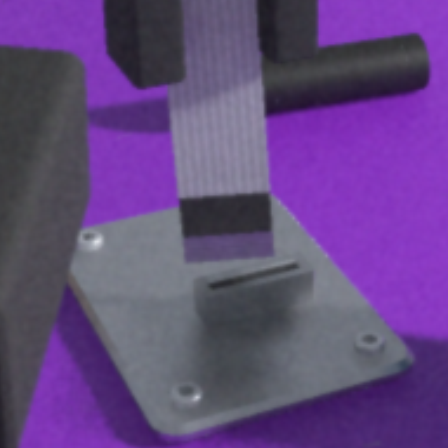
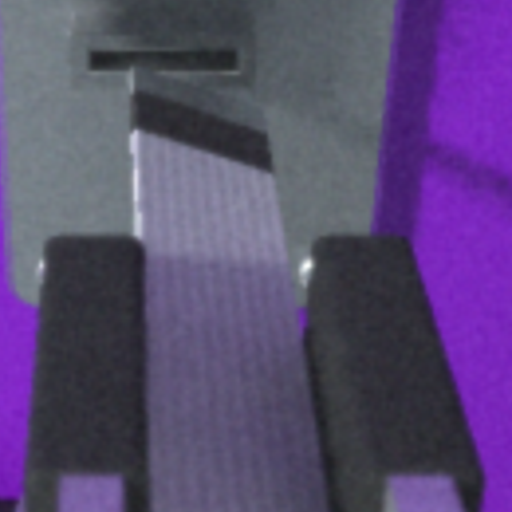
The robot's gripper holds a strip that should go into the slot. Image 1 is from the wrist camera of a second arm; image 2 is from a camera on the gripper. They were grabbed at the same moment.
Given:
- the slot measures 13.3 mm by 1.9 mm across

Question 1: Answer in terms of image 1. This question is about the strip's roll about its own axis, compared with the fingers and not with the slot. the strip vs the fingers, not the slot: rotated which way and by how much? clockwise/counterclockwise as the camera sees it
clockwise, 22°

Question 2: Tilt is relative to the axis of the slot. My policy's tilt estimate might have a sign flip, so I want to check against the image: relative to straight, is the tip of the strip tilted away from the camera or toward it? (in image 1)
The tip is tilted toward the camera.

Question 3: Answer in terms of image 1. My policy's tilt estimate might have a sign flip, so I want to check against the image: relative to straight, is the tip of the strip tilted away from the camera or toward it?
The tip is tilted toward the camera.

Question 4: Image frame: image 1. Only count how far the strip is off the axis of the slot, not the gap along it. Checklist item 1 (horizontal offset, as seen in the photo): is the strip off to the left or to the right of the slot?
Left

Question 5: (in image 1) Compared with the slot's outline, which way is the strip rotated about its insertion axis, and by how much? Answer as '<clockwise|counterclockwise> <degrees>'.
clockwise 22

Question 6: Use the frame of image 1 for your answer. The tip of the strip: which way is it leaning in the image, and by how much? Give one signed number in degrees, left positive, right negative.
-3°

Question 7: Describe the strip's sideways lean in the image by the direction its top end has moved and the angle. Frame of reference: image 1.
Left, 3°
